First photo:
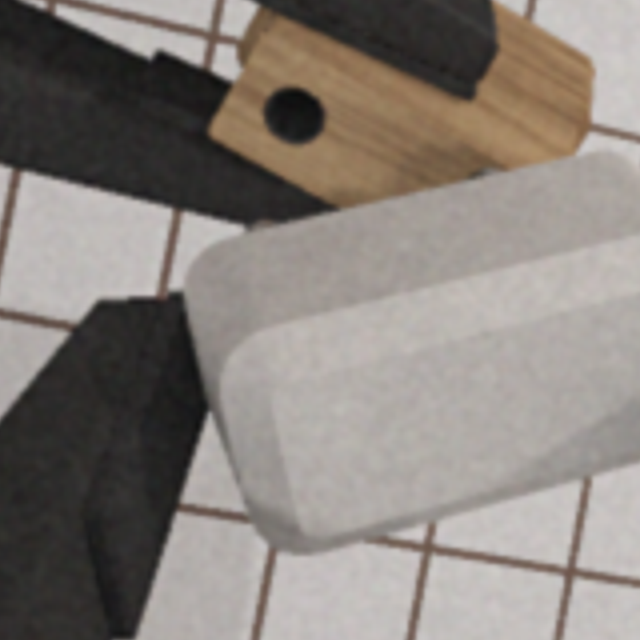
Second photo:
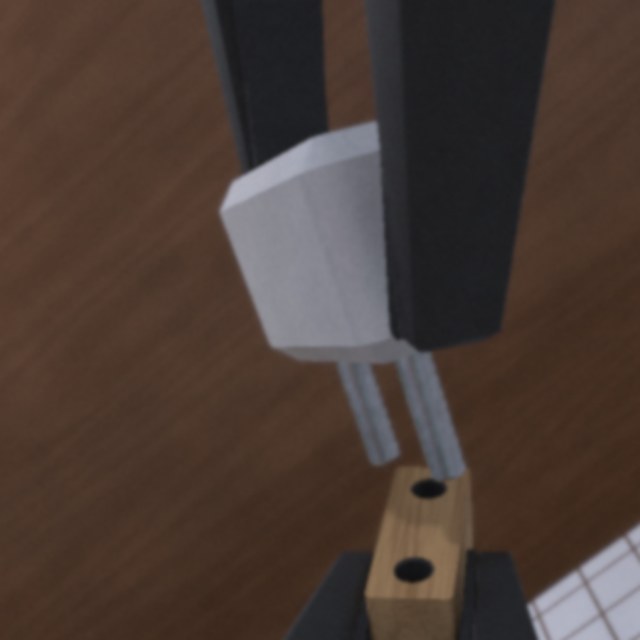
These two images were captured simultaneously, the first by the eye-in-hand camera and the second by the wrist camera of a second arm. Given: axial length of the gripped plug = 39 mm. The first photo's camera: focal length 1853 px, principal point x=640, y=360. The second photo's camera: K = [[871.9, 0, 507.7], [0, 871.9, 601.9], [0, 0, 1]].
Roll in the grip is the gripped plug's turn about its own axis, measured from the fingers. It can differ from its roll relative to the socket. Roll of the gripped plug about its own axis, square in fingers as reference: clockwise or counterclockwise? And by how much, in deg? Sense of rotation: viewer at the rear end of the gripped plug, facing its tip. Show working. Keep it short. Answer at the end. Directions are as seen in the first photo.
Across its tip, its midline runs from x=239, y=249 to x=507, y=185
Square in the fingers, that would run from x=237, y=236 to x=508, y=198
So it's rolled about 6° counterclockwise
=> 6 degrees counterclockwise

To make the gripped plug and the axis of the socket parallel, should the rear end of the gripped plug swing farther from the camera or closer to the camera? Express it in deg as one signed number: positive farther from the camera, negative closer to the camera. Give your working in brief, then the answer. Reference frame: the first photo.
Tip at x=376, y=216
30 mm back along its center line: x=473, y=353
If it were straight, that would be at x=319, y=400
The difference has a component of 74.6 px closer to the camera
At about 12.25 px/mm, that's 74.6 / 12.25 = 6.1 mm
Its rear end leans asin(6.1 / 30) = 12° that way, so its tip points farther from the camera
=> 12

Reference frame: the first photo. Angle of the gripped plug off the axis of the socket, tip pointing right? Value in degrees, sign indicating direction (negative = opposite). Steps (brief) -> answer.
Tip at x=376, y=216
30 mm back along its center line: x=473, y=353
If it were straight, that would be at x=319, y=400
The difference has a component of 132.7 px right
At about 14.39 px/mm, that's 132.7 / 14.39 = 9.2 mm
Its rear end leans asin(9.2 / 30) = 18° that way, so its tip points left
=> -18

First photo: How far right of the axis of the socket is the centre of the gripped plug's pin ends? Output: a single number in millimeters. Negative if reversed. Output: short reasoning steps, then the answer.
Tip at x=376, y=216, socket at x=390, y=169
Gap along the axis ≈ 9.9 mm
Pushed straight in, it lands at x=390, y=169
Its miss has a component of 0.1 px right
Scale that way ≈ 11.43 px/mm
Offset = 0.1 / 11.43 = 0.0 mm
=> 0.0

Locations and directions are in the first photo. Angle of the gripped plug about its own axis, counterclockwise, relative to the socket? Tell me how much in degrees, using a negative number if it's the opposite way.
38
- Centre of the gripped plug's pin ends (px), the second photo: x=416, y=468
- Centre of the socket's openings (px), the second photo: x=421, y=526
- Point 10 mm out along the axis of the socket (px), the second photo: x=416, y=467
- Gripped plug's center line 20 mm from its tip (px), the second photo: x=367, y=318
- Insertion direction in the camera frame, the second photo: [0.01, 0.74, 0.67]
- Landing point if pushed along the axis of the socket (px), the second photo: x=421, y=526
